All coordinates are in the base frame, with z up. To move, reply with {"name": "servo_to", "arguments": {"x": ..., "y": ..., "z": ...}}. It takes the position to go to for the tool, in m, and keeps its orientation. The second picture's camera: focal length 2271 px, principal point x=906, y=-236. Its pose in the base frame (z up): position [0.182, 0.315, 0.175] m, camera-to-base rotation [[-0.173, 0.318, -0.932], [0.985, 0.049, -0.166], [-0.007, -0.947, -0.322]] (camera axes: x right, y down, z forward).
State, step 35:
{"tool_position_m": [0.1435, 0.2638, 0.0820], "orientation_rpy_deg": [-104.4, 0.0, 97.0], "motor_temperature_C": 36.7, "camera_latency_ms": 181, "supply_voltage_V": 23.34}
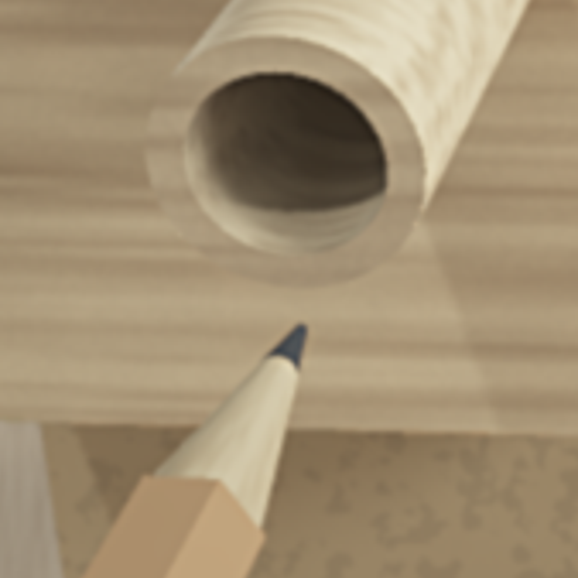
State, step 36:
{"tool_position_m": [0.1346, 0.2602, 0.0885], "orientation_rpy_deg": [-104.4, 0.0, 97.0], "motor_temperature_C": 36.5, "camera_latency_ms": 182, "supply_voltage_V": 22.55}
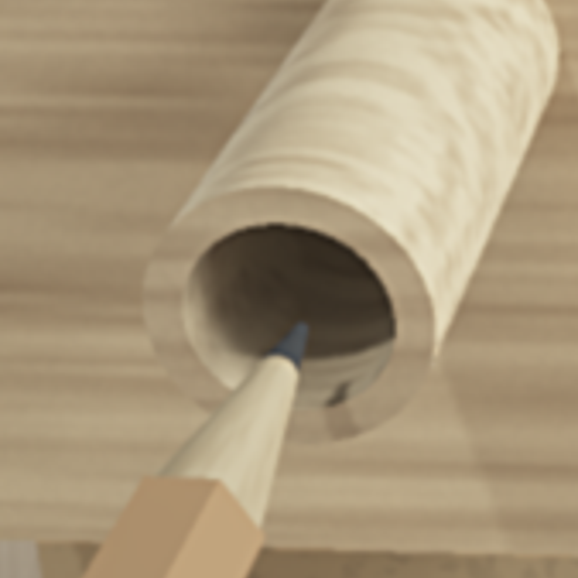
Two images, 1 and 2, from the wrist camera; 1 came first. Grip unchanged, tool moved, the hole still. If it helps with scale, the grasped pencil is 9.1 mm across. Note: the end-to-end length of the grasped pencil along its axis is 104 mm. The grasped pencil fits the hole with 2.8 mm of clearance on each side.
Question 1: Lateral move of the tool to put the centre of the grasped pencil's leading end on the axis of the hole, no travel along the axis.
{"name": "servo_to", "arguments": {"x": 0.1347, "y": 0.2594, "z": 0.0892}}

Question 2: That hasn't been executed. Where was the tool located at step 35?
[0.1435, 0.2638, 0.0820]
